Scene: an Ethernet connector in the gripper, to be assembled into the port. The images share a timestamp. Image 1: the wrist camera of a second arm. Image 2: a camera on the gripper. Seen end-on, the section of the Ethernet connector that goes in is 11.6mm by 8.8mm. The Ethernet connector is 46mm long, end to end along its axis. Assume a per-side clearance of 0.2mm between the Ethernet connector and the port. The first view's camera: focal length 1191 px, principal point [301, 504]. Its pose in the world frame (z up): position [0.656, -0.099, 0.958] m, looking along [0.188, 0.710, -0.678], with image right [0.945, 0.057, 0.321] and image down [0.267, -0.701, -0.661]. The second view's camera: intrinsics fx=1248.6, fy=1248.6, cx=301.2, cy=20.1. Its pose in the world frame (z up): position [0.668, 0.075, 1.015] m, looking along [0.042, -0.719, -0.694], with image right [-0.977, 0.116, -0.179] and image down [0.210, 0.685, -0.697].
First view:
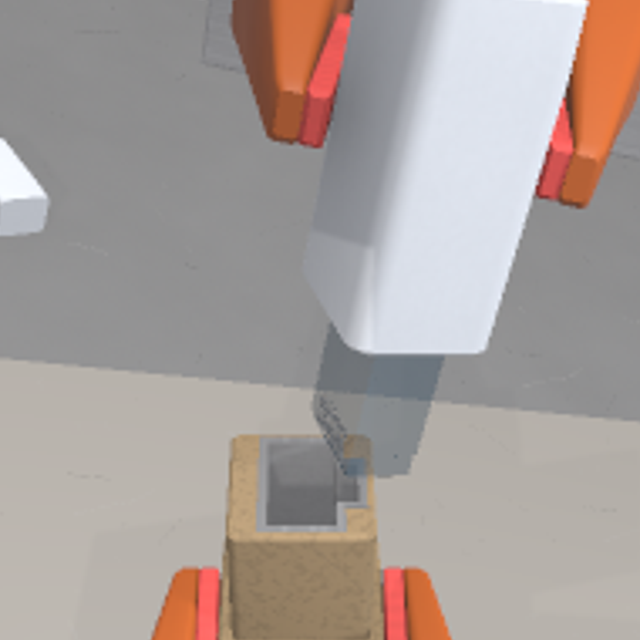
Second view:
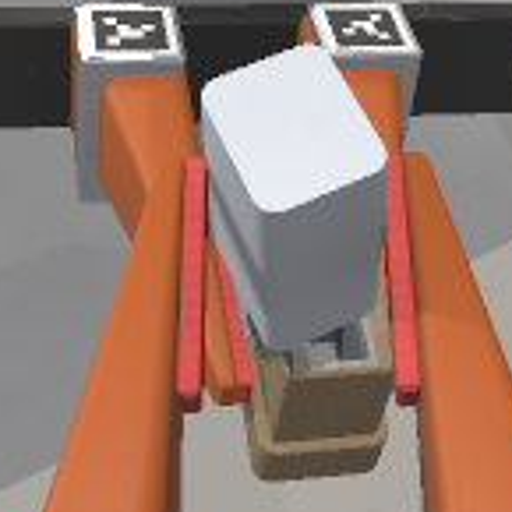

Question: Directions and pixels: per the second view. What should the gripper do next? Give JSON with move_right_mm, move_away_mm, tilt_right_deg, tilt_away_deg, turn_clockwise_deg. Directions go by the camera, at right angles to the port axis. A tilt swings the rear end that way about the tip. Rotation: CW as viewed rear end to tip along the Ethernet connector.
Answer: {"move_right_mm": 4.2, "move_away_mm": 4.7, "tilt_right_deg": 6, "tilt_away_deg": 11, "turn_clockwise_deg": 16}
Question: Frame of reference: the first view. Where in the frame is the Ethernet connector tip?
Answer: [357, 443]
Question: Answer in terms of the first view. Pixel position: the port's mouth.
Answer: [301, 482]
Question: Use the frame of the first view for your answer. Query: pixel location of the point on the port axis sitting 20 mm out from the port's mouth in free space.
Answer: [301, 320]
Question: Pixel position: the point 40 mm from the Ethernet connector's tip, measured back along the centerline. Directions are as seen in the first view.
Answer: [458, 39]
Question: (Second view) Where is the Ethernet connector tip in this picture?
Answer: [297, 327]
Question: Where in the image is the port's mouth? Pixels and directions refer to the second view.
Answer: [334, 320]
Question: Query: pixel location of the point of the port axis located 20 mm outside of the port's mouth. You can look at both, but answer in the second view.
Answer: [361, 222]
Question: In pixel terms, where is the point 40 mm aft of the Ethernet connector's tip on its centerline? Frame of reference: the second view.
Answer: [293, 155]
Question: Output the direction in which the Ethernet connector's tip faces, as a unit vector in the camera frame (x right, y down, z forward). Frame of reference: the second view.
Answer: [0.01, 0.62, 0.79]
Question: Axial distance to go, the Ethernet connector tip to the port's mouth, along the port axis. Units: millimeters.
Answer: 3 mm
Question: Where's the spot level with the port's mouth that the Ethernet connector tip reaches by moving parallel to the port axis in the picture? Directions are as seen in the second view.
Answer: [294, 341]
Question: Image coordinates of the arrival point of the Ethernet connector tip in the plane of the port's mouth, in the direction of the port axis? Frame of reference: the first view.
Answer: [356, 464]
